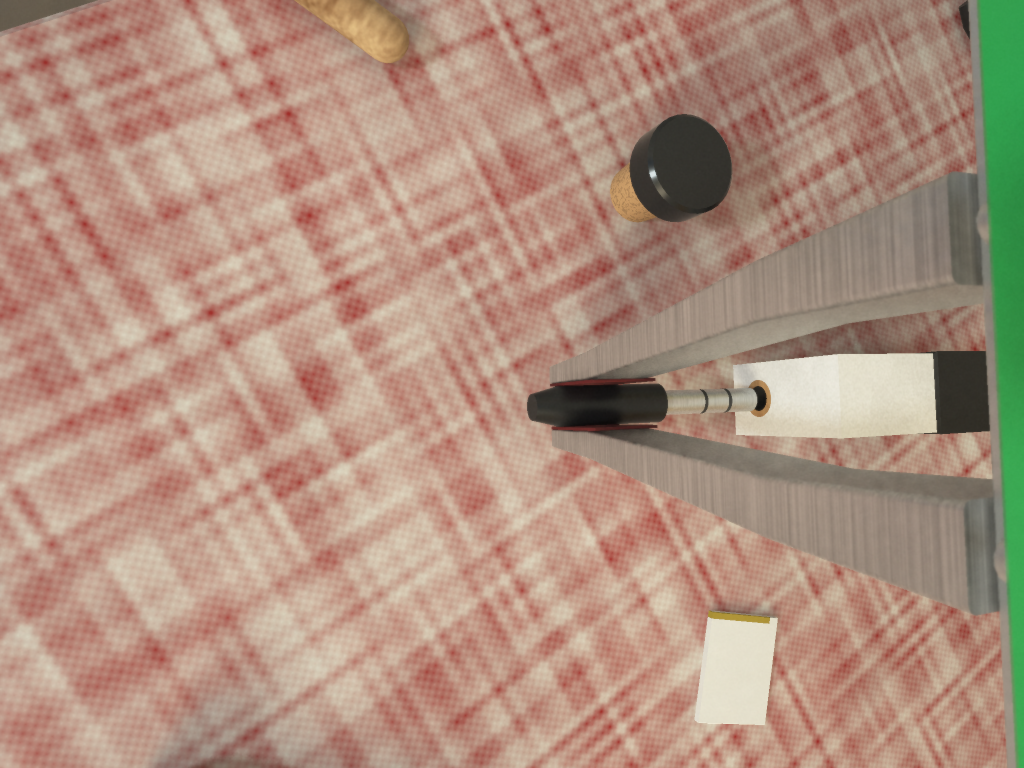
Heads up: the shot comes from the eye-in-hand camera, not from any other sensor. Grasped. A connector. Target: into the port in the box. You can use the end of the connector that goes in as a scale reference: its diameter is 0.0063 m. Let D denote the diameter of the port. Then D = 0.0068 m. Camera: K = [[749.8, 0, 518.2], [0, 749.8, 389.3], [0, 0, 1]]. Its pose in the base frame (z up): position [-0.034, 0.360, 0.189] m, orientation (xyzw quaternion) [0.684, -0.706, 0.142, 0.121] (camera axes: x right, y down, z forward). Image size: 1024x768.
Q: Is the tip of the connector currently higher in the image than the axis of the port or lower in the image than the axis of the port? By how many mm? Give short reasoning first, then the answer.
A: Tip at [752, 399], port at [758, 398]
Gap along the axis ≈ 2.2 mm
Pushed straight in, it lands at [758, 399]
Its miss has a component of 0.8 px down in the image
Scale that way ≈ 3.66 px/mm
Offset = 0.8 / 3.66 = 0.2 mm
Answer: 0.2 mm lower

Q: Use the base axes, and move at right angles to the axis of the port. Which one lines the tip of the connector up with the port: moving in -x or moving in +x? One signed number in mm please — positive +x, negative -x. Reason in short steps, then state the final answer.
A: Move down in the image ≈ -0.2 mm, along [-1.00, 0.00, 0.00]
Move away from the camera ≈ 0.1 mm, along [0.00, 0.00, -1.00]
x: -0.2 × -1.0 + 0.1 × 0.0 = 0.2 mm
Answer: 0.2

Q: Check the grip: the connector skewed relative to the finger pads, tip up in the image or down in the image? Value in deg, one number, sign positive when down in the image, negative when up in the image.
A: 0

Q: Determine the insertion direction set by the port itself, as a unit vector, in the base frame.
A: [0.00, -1.00, 0.00]

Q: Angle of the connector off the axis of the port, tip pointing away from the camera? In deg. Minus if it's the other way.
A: 0

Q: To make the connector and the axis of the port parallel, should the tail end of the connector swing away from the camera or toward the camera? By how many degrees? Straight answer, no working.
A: 0°

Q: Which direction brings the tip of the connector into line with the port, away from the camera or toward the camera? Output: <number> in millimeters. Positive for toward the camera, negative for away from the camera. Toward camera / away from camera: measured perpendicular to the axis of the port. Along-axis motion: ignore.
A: -0.1

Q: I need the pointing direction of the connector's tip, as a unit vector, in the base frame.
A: [0.00, -1.00, 0.00]

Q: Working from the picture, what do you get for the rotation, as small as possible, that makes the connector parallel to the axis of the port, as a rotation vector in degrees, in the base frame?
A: [0, 0, 0]
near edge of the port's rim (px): [766, 398]
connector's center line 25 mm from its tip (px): [673, 402]
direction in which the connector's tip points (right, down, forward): [0.93, -0.02, 0.37]
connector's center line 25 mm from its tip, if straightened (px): [673, 402]
